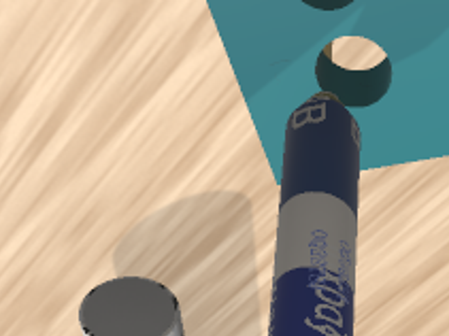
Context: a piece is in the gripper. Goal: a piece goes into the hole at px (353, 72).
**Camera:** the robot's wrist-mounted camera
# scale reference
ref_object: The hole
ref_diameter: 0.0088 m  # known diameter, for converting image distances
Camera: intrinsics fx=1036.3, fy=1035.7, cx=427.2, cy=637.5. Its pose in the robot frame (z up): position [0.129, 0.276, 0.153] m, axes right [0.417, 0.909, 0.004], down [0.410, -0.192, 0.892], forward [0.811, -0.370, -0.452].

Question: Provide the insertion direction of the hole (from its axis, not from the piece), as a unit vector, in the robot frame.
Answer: [0.00, 0.00, -1.00]
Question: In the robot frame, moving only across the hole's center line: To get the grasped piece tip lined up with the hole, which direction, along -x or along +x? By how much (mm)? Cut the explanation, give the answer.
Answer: 0.7 mm -x
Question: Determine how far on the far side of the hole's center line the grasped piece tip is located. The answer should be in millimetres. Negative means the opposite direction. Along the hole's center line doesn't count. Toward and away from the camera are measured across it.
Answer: 2.8
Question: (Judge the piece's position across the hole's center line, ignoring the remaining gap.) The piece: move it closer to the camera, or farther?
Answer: Closer
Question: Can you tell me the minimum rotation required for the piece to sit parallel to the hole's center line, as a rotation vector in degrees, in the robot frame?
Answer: [0, 0, 0]
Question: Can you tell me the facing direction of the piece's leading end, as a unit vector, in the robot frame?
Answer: [0.00, 0.00, -1.00]
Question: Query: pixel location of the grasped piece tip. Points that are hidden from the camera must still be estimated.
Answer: [325, 105]
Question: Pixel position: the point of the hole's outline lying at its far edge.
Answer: [351, 107]
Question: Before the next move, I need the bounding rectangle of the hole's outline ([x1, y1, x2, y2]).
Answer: [315, 35, 391, 107]
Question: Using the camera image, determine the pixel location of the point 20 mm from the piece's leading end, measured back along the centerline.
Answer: [317, 229]
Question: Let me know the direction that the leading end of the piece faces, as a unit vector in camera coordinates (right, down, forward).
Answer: [0.00, -0.89, 0.45]
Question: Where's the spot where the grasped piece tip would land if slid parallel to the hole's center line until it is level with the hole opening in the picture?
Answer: [325, 92]
